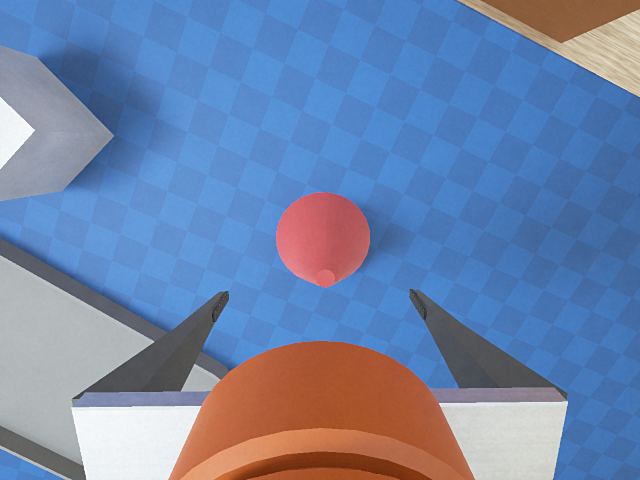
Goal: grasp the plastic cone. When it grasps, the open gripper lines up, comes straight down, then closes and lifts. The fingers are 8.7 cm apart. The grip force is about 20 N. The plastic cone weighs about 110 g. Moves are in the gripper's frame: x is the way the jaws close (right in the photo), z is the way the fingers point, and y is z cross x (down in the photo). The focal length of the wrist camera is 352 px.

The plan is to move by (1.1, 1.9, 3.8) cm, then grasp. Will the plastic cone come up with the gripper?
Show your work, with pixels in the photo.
Open fingertips: (265, 299) and (410, 297)
Their height above the table: 6.0 cm
Way in: clear.
Between the pads: nothing. They close 0.6 cm to the side of it.
Answer: No.

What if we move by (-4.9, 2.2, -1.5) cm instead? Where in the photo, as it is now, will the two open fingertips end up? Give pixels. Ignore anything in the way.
(116, 353) and (307, 351)

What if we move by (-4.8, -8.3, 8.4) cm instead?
(177, 126) and (310, 125)
